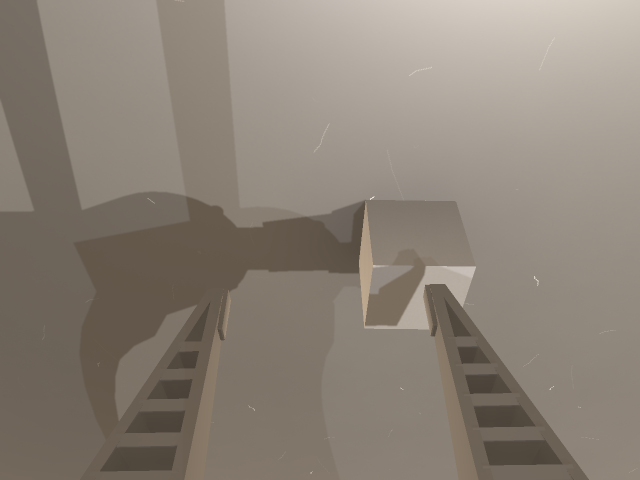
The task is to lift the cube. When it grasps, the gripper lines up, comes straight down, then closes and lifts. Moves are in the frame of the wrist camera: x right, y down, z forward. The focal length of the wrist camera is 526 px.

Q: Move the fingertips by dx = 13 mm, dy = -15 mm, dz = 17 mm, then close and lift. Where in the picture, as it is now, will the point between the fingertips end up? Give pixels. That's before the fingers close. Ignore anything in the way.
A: (367, 242)

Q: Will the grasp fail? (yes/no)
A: yes

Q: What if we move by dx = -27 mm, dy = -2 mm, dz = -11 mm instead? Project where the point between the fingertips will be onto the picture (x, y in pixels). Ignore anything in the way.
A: (229, 288)

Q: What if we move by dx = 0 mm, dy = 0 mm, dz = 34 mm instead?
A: (325, 282)

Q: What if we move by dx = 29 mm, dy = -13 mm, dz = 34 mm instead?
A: (405, 245)

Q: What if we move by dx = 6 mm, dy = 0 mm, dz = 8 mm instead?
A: (346, 289)

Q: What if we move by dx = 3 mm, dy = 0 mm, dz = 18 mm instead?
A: (334, 286)
